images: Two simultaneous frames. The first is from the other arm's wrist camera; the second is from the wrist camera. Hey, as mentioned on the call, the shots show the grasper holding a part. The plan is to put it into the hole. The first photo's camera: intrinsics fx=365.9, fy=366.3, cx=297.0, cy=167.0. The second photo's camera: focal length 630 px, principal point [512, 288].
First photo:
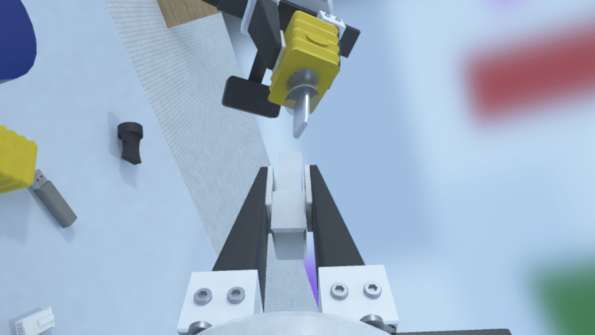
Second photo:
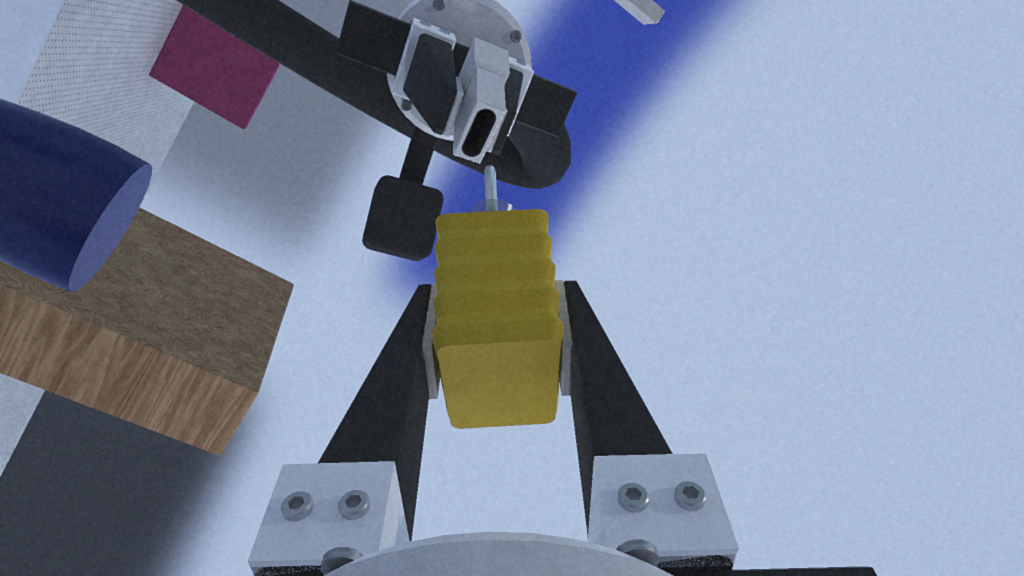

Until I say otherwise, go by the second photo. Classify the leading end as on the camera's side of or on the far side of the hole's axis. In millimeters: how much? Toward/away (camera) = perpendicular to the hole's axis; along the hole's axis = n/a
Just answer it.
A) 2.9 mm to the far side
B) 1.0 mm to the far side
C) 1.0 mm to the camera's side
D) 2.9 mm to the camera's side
A
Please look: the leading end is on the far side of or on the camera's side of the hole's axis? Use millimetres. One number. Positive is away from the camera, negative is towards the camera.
2.9
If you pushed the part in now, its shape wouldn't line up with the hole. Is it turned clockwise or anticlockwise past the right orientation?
It's turned anticlockwise past it.
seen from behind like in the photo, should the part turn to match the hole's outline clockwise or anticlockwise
clockwise
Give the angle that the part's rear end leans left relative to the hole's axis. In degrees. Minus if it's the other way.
-1
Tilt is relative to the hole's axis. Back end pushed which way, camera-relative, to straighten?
Toward the camera.
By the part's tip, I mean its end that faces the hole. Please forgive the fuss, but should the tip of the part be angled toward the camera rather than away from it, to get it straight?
No
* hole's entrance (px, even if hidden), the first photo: [291, 167]
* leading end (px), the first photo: [300, 130]
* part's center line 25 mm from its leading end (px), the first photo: [302, 94]
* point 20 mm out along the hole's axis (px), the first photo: [291, 134]
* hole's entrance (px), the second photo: [478, 133]
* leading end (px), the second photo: [490, 182]
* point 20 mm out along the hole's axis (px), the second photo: [478, 172]
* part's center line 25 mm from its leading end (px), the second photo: [493, 244]
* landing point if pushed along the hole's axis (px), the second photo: [489, 141]
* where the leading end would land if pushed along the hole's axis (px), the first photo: [300, 165]
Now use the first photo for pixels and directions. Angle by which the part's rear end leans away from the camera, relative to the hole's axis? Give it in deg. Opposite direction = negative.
-2
